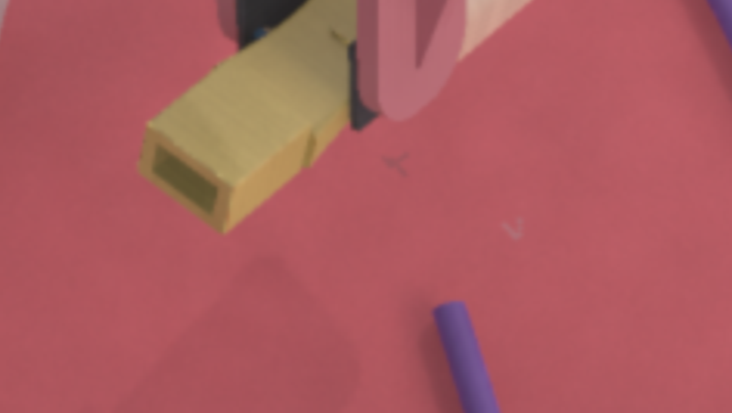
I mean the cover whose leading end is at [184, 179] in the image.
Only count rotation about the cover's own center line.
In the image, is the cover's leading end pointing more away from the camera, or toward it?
Toward
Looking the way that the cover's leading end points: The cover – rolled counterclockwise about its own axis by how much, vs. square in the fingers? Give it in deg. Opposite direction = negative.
13.4
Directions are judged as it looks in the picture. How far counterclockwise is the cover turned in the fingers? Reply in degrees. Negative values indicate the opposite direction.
-13.4
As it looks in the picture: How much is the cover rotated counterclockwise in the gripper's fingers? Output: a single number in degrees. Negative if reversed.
-13.4
